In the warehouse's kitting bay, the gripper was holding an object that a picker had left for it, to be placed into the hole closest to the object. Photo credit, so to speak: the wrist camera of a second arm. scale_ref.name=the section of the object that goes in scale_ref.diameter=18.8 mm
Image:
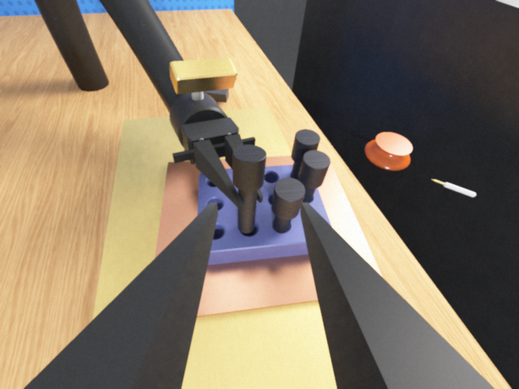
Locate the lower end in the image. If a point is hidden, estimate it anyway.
[246, 227]
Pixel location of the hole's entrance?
[249, 227]
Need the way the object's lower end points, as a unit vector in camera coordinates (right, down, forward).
[-0.07, 0.77, 0.64]
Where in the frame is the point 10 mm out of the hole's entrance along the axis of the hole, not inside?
[249, 223]
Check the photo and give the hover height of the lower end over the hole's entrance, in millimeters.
4 mm
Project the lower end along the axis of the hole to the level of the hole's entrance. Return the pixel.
[245, 229]
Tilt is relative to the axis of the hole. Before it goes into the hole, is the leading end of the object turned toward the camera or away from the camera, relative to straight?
toward
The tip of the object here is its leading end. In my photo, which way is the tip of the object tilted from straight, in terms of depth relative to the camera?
Toward the camera
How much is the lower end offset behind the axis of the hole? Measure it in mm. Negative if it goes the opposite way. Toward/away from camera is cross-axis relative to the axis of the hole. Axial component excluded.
-2
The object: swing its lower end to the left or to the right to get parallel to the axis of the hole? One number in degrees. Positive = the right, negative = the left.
1
